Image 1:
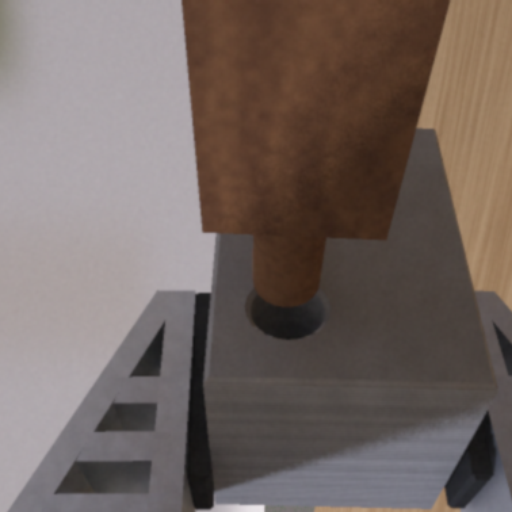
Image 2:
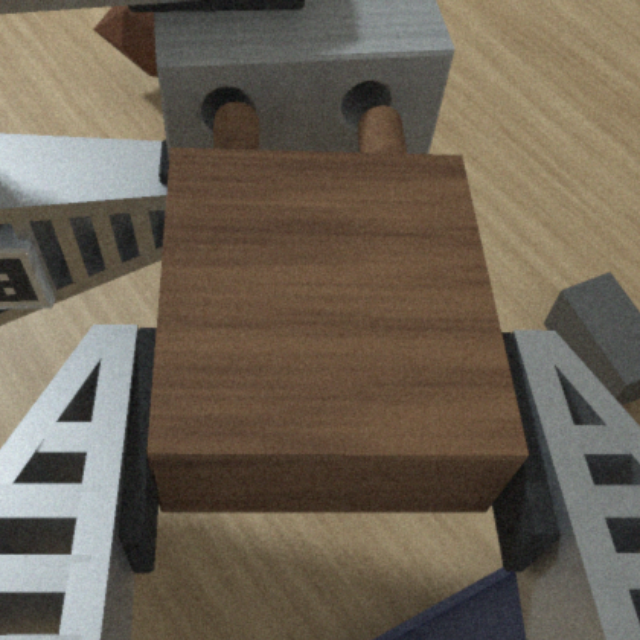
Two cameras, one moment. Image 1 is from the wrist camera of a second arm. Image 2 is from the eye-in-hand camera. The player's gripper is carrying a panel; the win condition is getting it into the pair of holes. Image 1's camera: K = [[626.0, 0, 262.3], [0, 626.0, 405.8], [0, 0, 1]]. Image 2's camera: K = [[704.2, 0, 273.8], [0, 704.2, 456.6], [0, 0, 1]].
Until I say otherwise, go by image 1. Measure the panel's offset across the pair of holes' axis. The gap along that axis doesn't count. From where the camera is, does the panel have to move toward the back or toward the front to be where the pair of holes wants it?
front
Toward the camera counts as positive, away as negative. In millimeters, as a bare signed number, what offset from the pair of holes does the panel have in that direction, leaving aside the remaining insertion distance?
-1.2
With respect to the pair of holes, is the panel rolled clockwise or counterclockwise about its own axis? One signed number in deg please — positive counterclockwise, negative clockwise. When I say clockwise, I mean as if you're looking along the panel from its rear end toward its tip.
-1
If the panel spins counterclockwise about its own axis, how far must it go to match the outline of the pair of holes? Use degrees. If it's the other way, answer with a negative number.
+1
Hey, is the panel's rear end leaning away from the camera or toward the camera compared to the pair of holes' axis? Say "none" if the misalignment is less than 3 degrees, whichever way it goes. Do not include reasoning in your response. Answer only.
toward
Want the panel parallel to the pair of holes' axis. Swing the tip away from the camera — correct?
no
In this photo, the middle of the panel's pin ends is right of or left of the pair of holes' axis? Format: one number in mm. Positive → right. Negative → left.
-0.1
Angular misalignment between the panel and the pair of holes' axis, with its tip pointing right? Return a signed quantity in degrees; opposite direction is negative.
0
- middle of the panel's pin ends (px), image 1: [288, 208]
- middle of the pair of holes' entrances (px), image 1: [287, 237]
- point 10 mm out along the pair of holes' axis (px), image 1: [292, 156]
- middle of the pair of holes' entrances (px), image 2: [297, 110]
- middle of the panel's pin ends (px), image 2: [308, 121]
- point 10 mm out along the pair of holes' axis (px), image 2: [306, 154]
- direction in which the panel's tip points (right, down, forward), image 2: [-0.02, -0.88, 0.48]
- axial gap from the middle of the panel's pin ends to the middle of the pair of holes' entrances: 2.9 mm
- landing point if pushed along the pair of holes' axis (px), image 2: [305, 109]
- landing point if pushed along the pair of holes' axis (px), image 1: [286, 229]
